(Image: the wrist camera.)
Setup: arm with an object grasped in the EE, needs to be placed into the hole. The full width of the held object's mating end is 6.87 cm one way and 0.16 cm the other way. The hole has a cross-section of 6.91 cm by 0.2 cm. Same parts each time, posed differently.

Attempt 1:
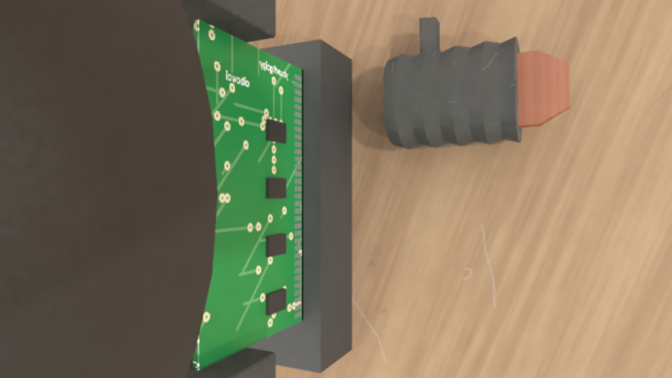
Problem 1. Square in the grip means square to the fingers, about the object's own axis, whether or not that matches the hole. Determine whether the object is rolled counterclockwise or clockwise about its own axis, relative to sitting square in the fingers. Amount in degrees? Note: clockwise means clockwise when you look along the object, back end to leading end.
0.0 degrees

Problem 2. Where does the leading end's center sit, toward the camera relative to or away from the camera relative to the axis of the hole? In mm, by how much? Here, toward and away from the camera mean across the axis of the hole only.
0.0 mm

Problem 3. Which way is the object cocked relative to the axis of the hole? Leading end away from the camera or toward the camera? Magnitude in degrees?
0.0 degrees

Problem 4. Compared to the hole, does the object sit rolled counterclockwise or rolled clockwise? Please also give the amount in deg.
0.0 degrees

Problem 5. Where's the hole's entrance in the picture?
[300, 194]

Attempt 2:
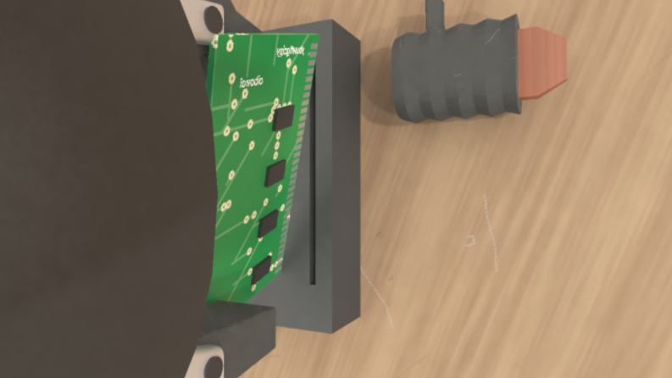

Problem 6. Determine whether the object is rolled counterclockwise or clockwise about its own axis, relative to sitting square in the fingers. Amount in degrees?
Clockwise, 18.6 degrees

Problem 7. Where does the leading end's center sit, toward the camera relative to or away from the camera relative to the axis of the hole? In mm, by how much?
Toward, 0.1 mm

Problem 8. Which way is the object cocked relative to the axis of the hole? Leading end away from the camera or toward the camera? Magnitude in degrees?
Away, 3.2 degrees

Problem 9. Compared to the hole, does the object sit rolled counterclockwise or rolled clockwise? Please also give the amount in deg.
Clockwise, 18.7 degrees

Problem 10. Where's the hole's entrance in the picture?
[312, 166]

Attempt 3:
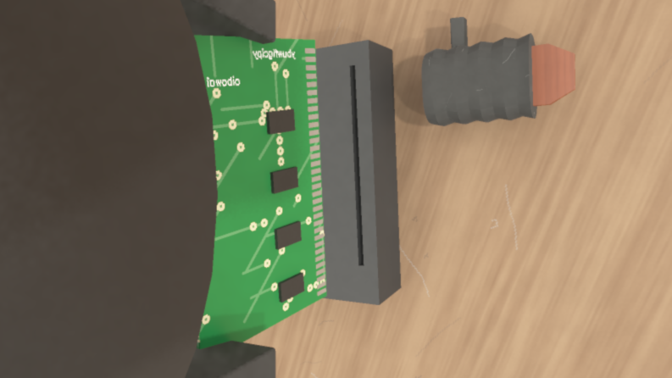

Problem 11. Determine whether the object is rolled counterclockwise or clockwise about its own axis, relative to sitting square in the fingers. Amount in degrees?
Clockwise, 7.3 degrees

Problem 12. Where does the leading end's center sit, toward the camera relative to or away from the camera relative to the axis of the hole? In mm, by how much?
Toward, 7.8 mm

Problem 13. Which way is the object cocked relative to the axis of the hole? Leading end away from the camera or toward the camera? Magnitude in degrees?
Toward, 12.9 degrees

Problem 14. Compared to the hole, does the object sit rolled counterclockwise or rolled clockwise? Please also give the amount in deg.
Clockwise, 5.1 degrees

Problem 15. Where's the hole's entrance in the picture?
[356, 167]

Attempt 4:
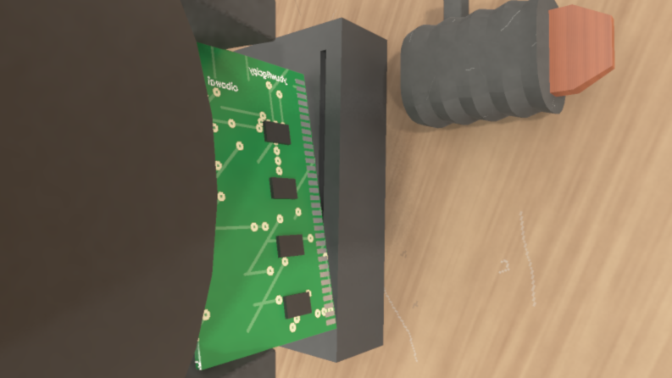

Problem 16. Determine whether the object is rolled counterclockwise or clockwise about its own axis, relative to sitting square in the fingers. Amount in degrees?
Counterclockwise, 10.7 degrees

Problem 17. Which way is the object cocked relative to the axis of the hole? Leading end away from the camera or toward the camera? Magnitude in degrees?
Away, 0.8 degrees

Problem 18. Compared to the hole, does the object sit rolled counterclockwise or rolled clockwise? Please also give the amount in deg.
Counterclockwise, 10.5 degrees

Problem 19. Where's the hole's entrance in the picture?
[321, 177]

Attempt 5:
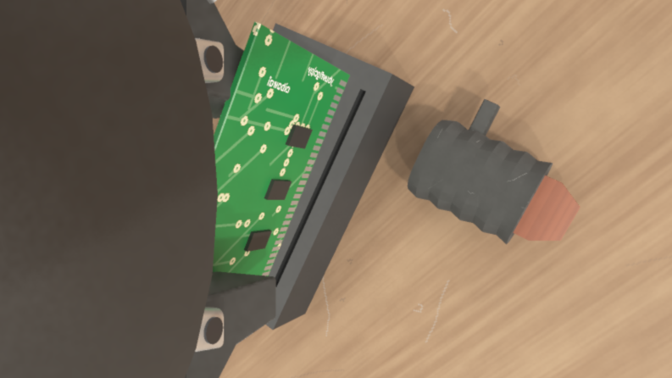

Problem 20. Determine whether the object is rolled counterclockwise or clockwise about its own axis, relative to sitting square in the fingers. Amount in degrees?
Clockwise, 24.9 degrees

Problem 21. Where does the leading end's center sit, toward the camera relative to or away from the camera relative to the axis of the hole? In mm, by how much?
Toward, 4.6 mm

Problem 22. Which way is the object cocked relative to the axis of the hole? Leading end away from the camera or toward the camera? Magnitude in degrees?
Away, 1.4 degrees

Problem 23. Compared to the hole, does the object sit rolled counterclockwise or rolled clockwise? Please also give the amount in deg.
Counterclockwise, 3.2 degrees

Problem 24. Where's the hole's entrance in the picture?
[316, 193]

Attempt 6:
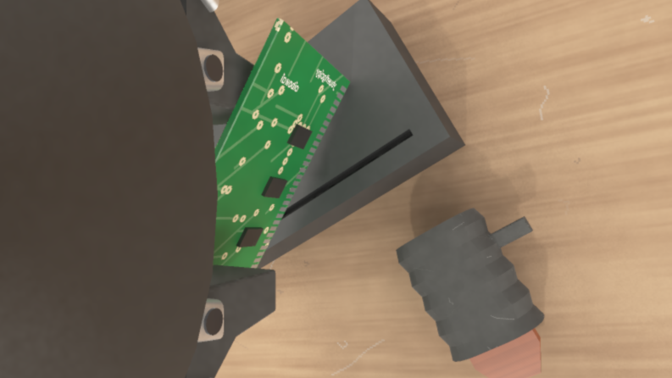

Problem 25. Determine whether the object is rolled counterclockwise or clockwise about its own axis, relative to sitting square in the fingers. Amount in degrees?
Clockwise, 27.7 degrees

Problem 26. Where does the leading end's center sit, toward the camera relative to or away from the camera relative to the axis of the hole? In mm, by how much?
Away, 2.9 mm

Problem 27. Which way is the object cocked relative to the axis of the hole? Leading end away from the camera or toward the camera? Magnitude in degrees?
Away, 5.7 degrees

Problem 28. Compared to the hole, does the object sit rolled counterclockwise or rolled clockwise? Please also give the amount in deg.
Counterclockwise, 32.6 degrees

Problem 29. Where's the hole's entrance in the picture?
[306, 199]

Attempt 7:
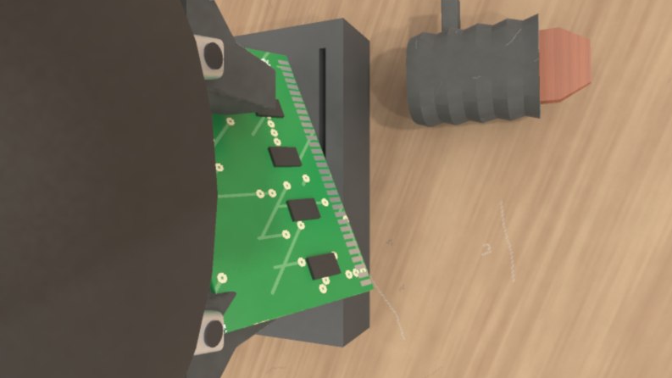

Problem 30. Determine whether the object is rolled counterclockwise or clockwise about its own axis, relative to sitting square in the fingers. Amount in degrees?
Counterclockwise, 25.4 degrees

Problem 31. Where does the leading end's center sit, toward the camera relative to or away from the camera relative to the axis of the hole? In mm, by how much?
Toward, 3.7 mm

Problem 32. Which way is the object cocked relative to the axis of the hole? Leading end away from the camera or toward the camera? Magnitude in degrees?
Toward, 20.3 degrees

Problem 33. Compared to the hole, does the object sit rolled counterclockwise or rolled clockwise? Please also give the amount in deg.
Counterclockwise, 25.9 degrees

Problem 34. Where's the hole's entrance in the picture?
[322, 171]
